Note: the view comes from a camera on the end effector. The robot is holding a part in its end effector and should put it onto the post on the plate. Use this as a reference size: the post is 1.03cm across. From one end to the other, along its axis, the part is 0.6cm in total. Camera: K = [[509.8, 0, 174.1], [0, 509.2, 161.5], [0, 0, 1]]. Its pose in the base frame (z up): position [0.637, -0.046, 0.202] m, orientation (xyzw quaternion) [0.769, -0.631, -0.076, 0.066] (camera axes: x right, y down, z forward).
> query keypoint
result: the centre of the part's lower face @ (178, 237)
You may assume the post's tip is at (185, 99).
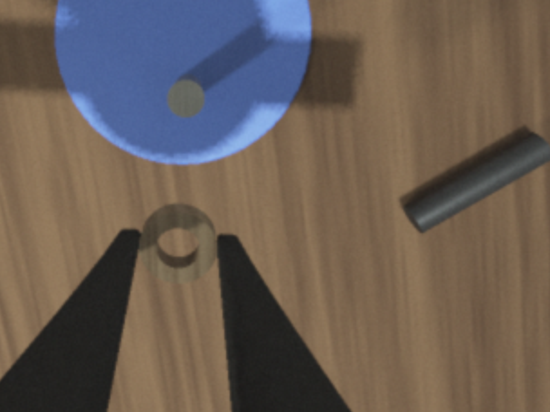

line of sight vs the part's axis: 25.4 deg

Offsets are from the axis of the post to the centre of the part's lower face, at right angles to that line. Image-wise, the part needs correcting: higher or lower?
Higher

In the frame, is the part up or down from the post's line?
It's down from the line in the frame.

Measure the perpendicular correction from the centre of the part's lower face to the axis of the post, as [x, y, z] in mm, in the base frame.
[33.6, 5.0, 0.0]

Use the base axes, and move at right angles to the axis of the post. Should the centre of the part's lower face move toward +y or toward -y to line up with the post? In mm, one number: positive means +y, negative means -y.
5.0

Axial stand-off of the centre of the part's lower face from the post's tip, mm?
Unclear when looking along the axis: roughly 13 to 29 mm. A side view would help.
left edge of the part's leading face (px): (141, 237)

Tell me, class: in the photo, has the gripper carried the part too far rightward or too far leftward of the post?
It has carried it too far leftward.

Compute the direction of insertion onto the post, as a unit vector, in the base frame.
[0.00, 0.00, -1.00]

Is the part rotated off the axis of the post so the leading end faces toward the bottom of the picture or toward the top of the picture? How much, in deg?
5.5 deg up
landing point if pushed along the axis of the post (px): (180, 217)
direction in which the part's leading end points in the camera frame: [0.03, -0.29, 0.96]
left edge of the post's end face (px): (167, 98)
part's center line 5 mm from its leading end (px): (178, 246)
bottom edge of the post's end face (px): (185, 117)
